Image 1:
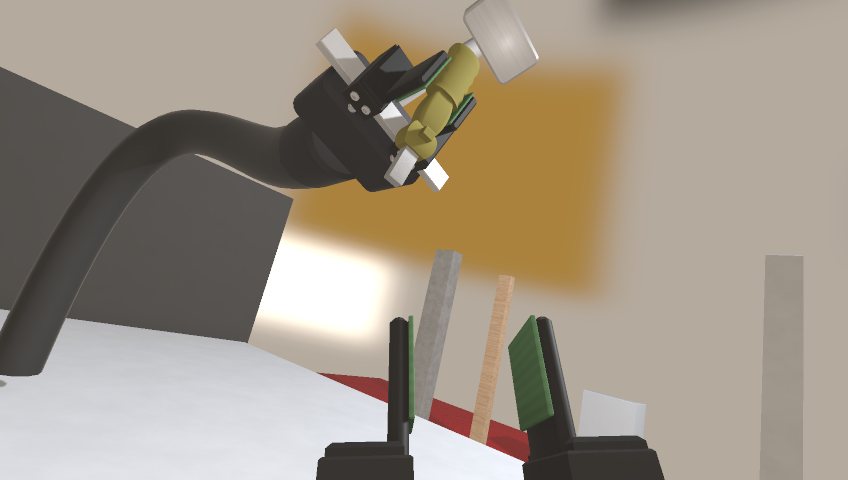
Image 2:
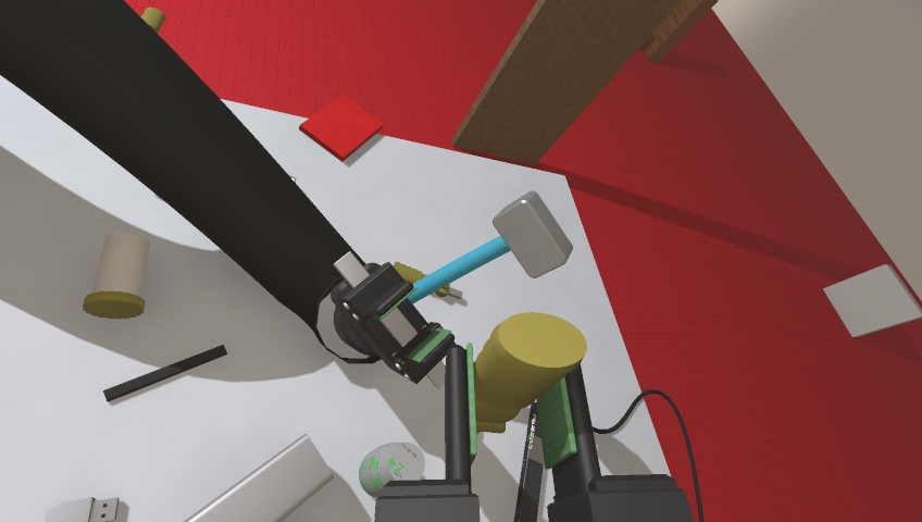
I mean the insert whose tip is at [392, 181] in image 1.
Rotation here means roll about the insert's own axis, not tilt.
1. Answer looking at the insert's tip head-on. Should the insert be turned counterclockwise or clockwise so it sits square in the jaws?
clockwise
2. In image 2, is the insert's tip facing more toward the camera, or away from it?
away
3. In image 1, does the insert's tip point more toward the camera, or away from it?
toward
